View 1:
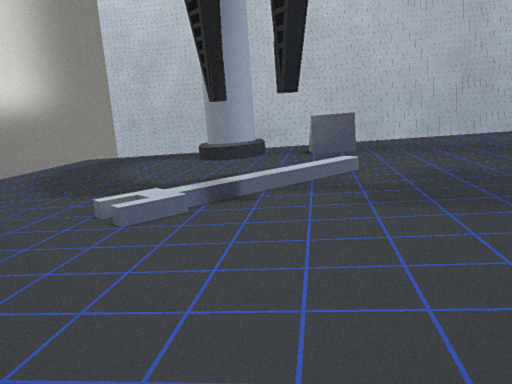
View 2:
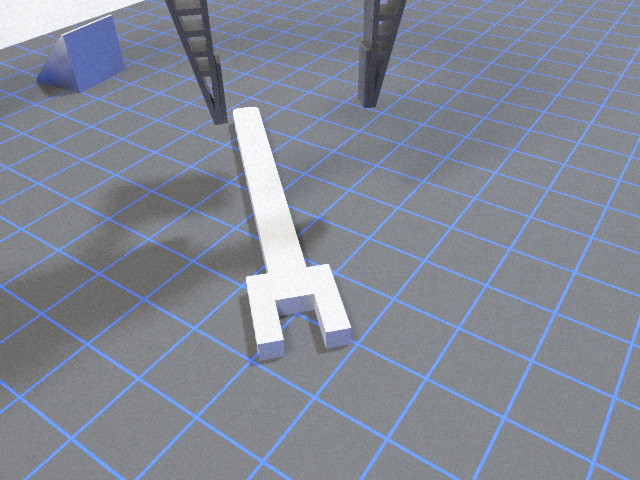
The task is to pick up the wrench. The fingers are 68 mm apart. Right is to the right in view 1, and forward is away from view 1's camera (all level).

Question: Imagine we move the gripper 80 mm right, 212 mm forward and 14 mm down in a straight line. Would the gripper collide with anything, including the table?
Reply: No.
